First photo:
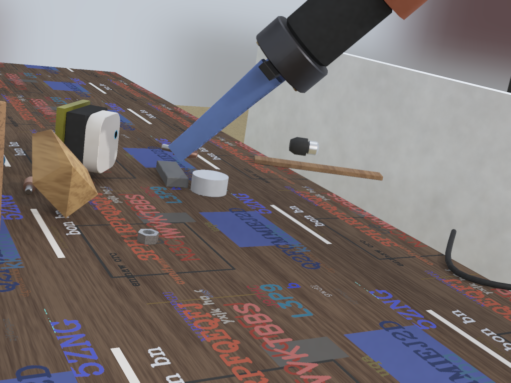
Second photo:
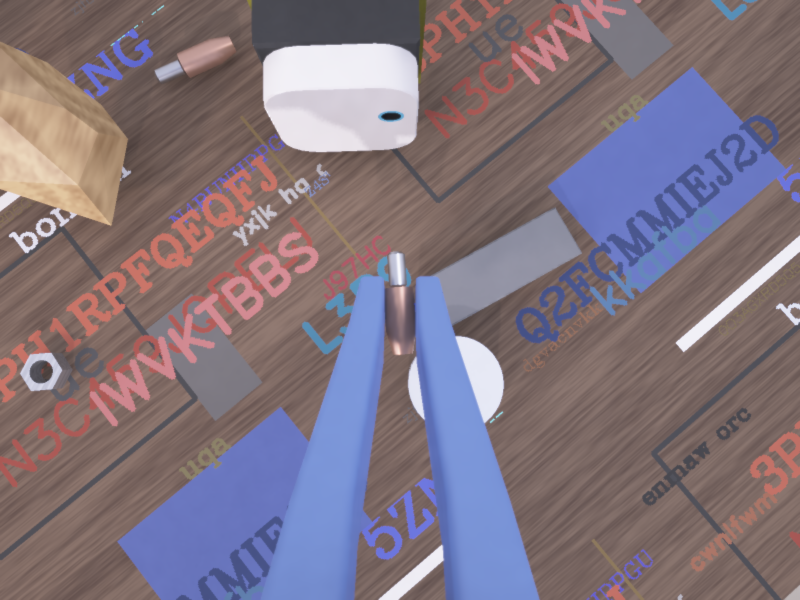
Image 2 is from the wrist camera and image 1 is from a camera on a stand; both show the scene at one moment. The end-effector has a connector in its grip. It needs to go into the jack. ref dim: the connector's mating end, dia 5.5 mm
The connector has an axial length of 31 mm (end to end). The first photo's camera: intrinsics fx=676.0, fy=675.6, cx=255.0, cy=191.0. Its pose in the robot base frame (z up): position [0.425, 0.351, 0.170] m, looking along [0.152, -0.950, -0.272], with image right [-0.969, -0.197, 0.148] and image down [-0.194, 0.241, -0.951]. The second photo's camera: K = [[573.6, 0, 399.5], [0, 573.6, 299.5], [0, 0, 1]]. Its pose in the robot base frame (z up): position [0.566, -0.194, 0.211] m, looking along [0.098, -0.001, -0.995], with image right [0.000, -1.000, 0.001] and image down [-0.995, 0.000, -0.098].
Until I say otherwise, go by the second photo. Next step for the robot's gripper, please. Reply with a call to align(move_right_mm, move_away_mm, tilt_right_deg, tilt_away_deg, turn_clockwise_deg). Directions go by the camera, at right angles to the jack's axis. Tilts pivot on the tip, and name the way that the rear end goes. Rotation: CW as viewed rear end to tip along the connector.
align(0.0, -3.1, -2, -3, 0)
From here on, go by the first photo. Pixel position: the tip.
(162, 146)
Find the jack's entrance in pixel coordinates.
(115, 134)
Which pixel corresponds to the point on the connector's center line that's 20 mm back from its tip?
(184, 151)
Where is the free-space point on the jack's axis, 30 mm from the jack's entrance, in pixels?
(149, 140)
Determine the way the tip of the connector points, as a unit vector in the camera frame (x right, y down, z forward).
[-0.97, -0.23, 0.07]
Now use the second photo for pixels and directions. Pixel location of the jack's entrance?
(391, 116)
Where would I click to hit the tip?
(395, 252)
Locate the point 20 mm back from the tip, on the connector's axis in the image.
(400, 317)
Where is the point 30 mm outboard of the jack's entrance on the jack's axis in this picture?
(394, 211)
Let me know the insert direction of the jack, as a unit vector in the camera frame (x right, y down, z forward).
[-0.03, -0.99, 0.10]
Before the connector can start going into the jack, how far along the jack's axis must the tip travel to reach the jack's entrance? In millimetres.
42 mm
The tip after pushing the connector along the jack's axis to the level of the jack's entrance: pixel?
(391, 120)
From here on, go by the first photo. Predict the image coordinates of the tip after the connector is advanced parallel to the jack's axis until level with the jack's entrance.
(115, 138)
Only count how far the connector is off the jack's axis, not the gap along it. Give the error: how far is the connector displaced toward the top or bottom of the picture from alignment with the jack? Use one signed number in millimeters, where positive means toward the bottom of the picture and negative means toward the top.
+3 mm
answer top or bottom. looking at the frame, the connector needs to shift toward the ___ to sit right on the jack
top
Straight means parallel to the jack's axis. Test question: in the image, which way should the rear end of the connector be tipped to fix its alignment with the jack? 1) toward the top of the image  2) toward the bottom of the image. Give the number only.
1
